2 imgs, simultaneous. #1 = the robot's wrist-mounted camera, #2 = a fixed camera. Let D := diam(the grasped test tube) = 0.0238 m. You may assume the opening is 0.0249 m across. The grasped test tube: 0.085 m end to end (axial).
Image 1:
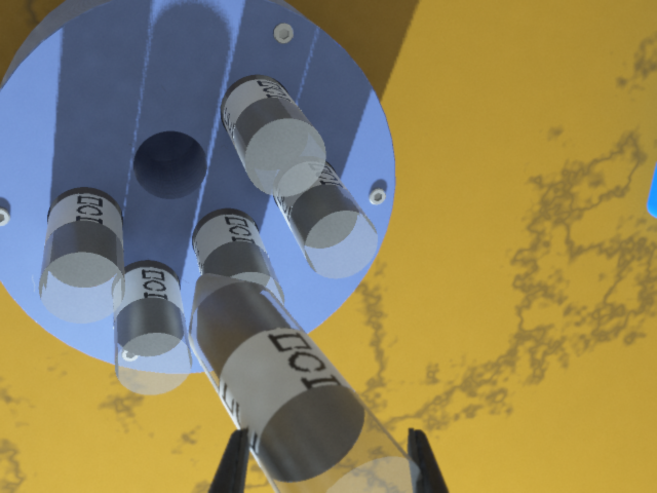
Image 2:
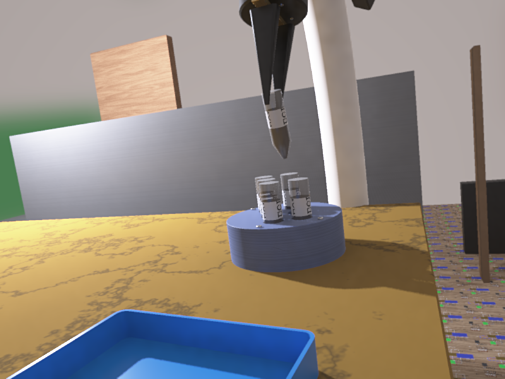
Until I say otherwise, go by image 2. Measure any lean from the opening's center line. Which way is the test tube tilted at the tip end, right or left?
Right

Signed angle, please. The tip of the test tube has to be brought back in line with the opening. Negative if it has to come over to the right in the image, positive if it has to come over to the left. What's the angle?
5°

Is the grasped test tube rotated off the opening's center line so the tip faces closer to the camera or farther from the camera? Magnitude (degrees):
11° farther

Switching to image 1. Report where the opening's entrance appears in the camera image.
[170, 165]

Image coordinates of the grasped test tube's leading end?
[206, 283]

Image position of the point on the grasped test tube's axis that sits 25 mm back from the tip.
[240, 332]

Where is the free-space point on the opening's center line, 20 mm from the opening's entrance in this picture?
[175, 188]

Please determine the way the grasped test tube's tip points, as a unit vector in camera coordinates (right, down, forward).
[-0.46, -0.43, 0.77]

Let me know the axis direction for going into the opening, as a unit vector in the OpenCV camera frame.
[-0.26, -0.45, 0.85]

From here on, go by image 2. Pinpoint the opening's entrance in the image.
[297, 212]

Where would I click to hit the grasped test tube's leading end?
[285, 158]

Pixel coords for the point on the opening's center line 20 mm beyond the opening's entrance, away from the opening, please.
[295, 196]

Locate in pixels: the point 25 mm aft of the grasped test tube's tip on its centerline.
[281, 139]

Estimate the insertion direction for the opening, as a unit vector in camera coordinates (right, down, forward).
[0.12, 0.98, 0.14]

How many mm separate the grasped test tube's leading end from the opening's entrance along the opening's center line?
70.0 mm

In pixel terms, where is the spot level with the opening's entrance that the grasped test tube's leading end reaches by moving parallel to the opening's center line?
[291, 212]

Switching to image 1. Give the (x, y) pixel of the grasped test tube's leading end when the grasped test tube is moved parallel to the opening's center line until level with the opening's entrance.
[181, 183]
